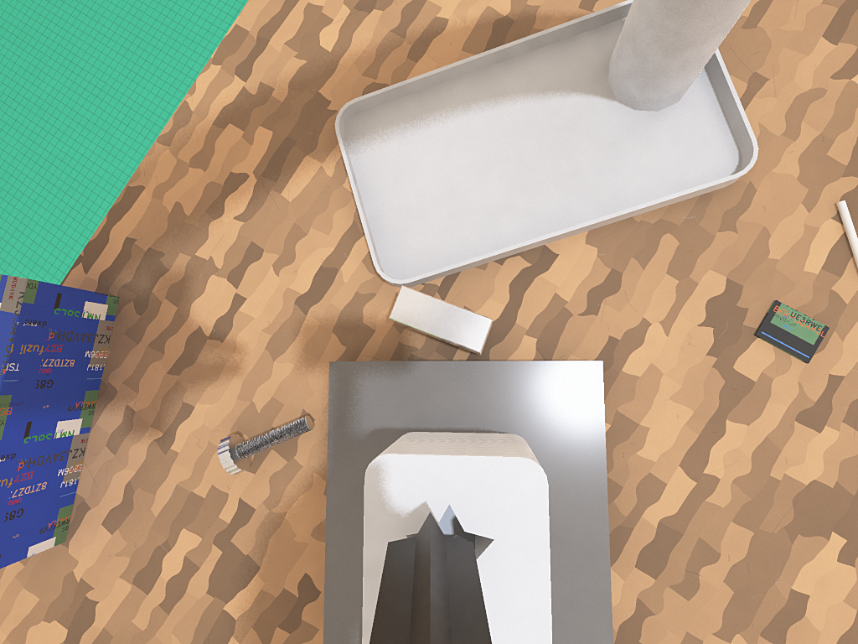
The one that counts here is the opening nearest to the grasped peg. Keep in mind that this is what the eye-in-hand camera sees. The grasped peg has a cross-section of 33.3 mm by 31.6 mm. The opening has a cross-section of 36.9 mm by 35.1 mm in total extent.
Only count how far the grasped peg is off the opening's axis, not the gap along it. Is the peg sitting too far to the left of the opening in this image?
Yes
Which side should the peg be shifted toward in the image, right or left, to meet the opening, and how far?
Right, 7 mm
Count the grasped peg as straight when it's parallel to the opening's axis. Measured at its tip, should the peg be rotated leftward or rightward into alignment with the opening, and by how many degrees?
Rightward, 8°
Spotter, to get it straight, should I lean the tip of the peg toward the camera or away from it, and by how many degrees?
Away from the camera, 5°
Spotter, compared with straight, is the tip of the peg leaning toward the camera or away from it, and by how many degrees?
Toward the camera, 5°
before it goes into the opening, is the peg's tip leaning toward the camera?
yes
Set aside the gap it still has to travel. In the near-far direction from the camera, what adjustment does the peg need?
Move it farther from the camera.
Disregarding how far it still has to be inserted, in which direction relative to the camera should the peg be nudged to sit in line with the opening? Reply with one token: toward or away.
away
